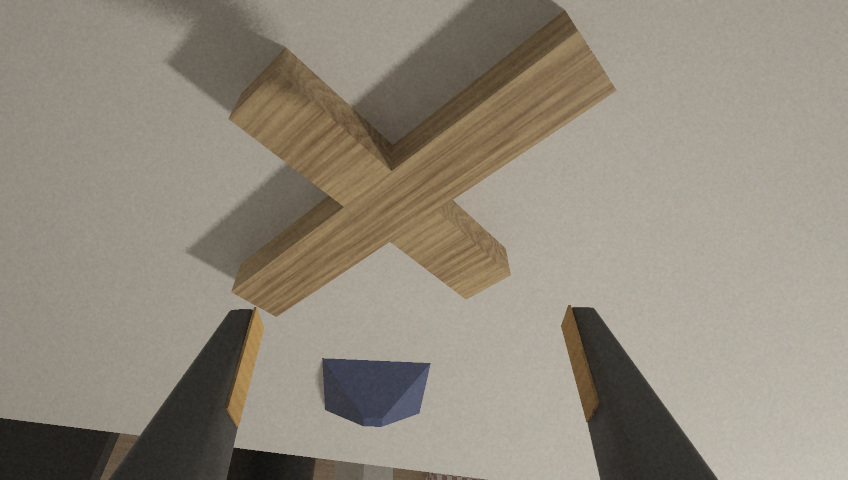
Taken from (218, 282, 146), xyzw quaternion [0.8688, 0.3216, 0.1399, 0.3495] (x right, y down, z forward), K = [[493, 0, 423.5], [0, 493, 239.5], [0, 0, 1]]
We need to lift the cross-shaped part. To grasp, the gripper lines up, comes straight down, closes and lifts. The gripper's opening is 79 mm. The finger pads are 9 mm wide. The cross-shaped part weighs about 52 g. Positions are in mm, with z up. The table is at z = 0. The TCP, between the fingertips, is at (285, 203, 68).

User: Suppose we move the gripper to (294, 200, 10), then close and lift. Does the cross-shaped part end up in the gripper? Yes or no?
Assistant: Yes

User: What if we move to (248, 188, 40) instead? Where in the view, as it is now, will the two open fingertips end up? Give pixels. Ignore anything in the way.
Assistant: (134, 211) and (417, 210)

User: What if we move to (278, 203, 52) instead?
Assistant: (247, 259) and (534, 258)
